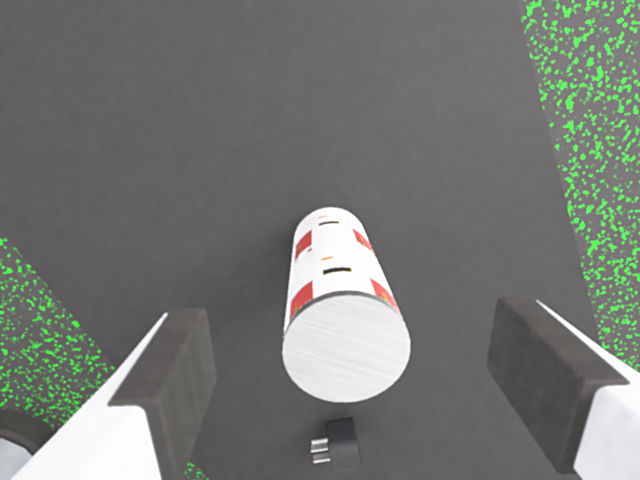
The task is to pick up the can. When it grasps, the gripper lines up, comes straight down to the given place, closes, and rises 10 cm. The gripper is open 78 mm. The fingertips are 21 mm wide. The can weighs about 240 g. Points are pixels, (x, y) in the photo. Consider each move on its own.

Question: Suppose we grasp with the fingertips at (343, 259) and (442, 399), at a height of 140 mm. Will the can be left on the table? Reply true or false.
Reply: true

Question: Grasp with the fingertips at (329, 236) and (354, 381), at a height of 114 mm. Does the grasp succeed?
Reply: Yes

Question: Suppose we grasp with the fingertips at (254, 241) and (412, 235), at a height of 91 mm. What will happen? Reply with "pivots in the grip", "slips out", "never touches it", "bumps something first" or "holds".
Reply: slips out

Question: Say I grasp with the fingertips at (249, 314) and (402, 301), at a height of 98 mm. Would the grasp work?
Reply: Yes

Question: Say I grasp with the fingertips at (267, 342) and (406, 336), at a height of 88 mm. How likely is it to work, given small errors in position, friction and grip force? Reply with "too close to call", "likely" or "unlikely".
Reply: too close to call

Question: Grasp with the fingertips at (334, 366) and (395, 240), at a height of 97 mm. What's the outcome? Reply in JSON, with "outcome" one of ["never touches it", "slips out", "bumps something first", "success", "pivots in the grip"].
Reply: {"outcome": "success"}

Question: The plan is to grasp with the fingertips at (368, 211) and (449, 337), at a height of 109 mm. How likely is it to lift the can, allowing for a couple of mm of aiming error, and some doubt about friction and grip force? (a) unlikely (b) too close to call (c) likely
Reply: a

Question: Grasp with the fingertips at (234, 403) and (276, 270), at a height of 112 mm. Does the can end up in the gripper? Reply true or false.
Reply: false

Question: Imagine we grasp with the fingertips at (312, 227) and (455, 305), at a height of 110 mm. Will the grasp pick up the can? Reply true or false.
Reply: false

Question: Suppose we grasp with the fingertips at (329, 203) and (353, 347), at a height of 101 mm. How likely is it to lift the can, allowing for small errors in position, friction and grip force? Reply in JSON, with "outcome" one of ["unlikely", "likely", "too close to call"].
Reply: {"outcome": "unlikely"}

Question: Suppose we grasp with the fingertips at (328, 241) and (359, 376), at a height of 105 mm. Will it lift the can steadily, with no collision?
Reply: Yes

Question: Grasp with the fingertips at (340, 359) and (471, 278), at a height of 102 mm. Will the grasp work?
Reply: No
